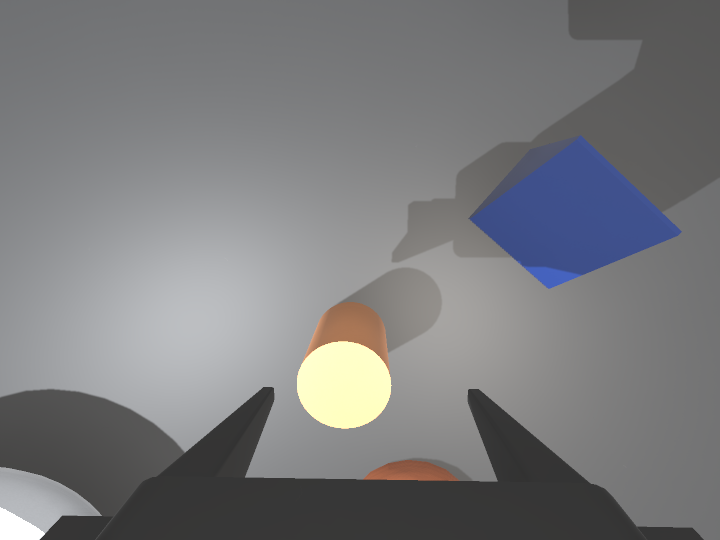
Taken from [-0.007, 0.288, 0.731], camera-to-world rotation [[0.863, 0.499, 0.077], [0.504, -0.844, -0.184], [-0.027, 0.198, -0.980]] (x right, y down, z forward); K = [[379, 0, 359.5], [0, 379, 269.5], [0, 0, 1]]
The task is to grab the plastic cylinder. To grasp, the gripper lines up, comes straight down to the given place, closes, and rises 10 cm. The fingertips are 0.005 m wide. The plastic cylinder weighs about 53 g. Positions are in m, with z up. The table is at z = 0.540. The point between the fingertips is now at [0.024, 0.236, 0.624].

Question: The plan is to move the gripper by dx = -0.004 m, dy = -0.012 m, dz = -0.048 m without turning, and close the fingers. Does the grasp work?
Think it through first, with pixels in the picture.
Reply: Open fingertips: [280, 354] and [416, 355]
Their height above the table: 0.035 m
Way in: clear.
The fingers overlap it by 0.019 m from their tips.
Width at the pads: 0.036 m
Once gripped, the pads press on it about 5° from head-on.
Weight: about 53 g
Center of mass: [347, 357], 0.005 m horizontally from the middle of where it's gripped
The pads can hold that.
Answer: Yes.

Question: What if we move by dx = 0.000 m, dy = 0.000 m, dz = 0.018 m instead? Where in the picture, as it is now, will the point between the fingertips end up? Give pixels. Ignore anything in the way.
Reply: [370, 430]

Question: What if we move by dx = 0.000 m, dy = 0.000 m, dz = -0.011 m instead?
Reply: [370, 376]

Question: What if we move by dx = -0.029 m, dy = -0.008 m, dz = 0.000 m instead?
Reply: [275, 370]
